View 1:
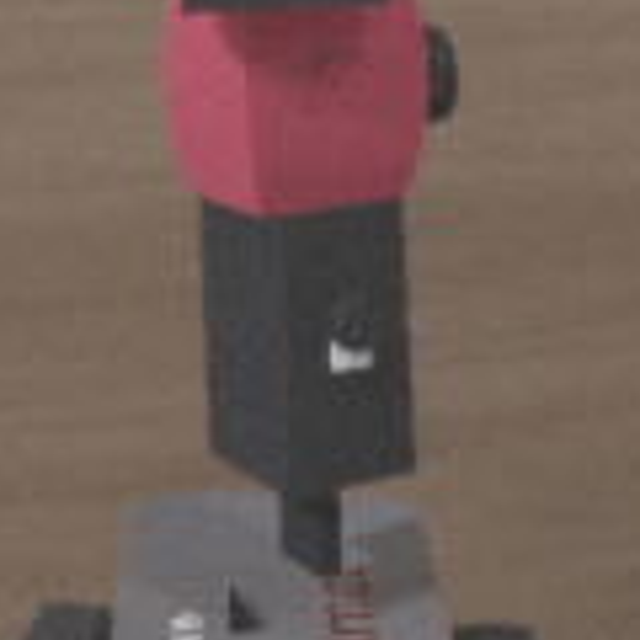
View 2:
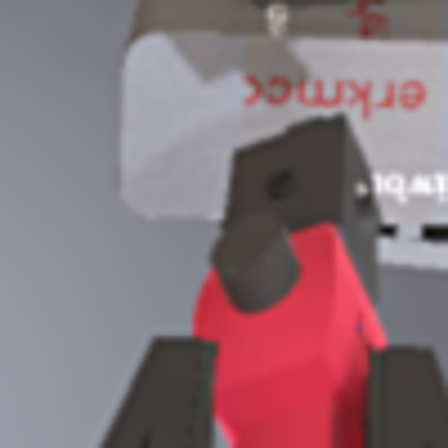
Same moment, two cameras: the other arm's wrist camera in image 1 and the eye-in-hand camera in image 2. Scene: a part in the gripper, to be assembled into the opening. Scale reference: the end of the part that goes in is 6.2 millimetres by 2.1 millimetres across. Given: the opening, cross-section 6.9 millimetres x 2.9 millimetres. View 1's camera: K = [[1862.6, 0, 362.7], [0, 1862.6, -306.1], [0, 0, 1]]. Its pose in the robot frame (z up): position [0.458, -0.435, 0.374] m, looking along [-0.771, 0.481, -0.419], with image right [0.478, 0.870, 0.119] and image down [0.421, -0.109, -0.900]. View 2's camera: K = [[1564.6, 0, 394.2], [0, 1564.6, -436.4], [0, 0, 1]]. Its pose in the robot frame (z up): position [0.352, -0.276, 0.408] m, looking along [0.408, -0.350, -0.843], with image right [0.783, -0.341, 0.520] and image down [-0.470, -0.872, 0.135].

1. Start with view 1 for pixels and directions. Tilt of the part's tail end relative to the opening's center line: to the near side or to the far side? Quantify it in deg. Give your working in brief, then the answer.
If it were straight, the part would be seen about 68° from end-on
It's seen about 70° from end-on
Its tail end leans 70 - 68 = 2° to the far side, so its leading end points to the near side
Answer: 2 degrees to the far side

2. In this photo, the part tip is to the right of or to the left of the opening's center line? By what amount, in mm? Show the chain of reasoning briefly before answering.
Leading end at (314, 562), opening at (250, 610)
Gap along the axis ≈ 3.0 mm
Pushed straight in, it lands at (313, 608)
Its miss has a component of 63.0 px right
Scale that way ≈ 15.06 px/mm
Offset = 63.0 / 15.06 = 4.2 mm
Answer: 4.2 mm right

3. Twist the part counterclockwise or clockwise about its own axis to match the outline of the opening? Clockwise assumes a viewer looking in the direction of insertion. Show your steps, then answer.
Across its leading end, its midline runs from (300, 566) to (328, 558)
Matched to the opening, that would run from (298, 563) to (330, 561)
So it's rolled about 25° counterclockwise
Answer: Clockwise

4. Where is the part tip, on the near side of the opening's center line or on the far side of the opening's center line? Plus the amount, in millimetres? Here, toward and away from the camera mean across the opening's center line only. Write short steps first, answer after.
View 1: leading end at (314, 562), opening at (250, 610)
View 2: leading end at (307, 127), opening at (307, 148)
Let g be the gap along the axis, d the offset away from view 1's camera, and s the offset to the right in view 1
s ≈ 4.2 mm
In view 1 it looks 2.9 mm out along the axis: 0.92 g + 0.4 d - 0.01 s = 2.9
In view 2 it looks 0.0 mm across the axis (right is positive): -0.99 d + 0.1 s = 0.0
Solving: g = 3.0 mm, d = 0.4 mm
Answer: 0.4 mm to the far side

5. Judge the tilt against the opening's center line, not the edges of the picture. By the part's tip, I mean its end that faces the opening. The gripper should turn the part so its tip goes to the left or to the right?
So the tip goes to the left.

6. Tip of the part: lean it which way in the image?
Left
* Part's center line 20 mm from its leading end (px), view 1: (300, 256)
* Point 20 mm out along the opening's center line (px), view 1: (261, 304)
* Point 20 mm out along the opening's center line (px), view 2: (308, 261)
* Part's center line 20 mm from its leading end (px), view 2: (299, 256)
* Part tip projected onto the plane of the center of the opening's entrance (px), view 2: (307, 113)
